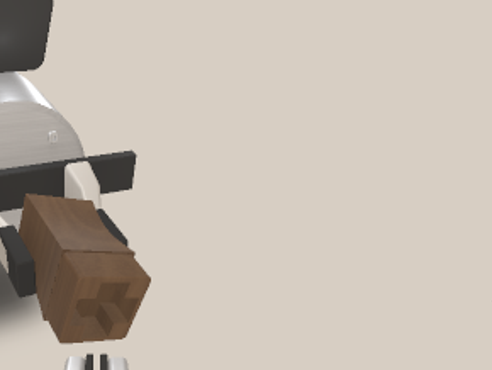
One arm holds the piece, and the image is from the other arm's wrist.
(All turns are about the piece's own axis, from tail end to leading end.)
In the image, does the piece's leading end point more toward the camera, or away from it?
toward

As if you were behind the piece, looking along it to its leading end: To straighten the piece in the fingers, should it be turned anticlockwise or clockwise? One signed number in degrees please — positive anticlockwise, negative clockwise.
-15

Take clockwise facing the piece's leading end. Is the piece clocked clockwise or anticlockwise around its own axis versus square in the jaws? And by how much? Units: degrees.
15° clockwise

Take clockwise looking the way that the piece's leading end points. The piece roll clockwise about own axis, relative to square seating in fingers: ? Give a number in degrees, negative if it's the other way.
-15
